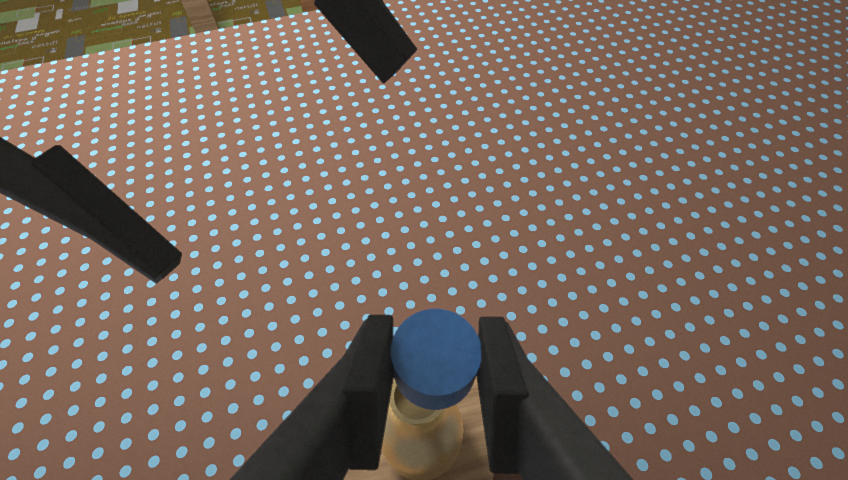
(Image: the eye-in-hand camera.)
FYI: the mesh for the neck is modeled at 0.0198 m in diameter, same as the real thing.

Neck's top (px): (417, 395)
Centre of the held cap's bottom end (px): (434, 367)
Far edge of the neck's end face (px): (416, 367)
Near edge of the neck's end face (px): (418, 425)
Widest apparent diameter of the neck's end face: 58 px
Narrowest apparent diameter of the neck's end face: 56 px
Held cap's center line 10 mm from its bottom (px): (435, 354)
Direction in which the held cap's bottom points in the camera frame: [-0.02, 0.56, 0.83]
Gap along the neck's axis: 36 mm
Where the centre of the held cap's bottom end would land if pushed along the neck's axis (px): (434, 402)
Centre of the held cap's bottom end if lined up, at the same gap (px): (413, 359)
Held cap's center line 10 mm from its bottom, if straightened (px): (434, 354)
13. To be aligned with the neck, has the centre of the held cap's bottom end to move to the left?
Yes
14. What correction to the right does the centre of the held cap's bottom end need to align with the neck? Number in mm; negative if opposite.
-6
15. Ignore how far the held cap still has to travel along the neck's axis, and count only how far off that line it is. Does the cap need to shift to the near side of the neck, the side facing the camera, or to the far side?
far
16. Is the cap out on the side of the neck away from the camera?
No
